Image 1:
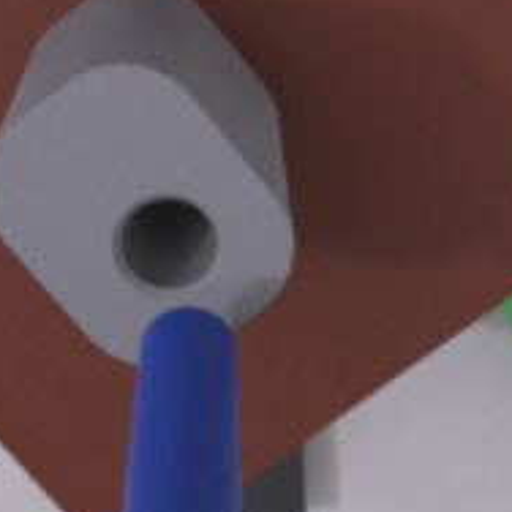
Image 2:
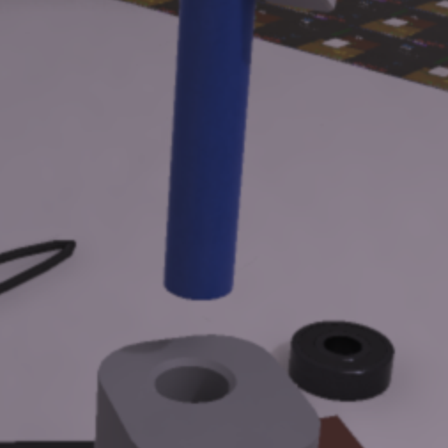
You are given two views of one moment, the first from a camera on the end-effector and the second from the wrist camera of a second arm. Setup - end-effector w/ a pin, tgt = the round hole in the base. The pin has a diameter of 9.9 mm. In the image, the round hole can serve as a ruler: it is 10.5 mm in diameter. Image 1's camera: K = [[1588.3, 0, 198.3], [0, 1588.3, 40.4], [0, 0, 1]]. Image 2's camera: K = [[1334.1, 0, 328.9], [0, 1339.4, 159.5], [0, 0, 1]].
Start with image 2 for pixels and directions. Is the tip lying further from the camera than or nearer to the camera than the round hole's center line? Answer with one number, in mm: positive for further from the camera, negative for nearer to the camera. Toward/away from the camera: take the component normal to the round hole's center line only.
7

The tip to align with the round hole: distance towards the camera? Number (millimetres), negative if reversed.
7
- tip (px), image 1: (188, 351)
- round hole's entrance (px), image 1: (169, 247)
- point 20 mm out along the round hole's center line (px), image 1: (163, 326)
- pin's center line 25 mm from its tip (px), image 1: (183, 478)
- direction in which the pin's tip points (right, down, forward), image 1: [0.01, -0.25, 0.97]
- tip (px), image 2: (198, 284)
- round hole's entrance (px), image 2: (192, 379)
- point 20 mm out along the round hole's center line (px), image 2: (201, 249)
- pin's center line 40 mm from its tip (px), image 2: (217, 10)
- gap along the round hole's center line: 11 mm
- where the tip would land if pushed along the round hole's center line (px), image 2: (193, 353)
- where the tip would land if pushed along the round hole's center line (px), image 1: (189, 305)
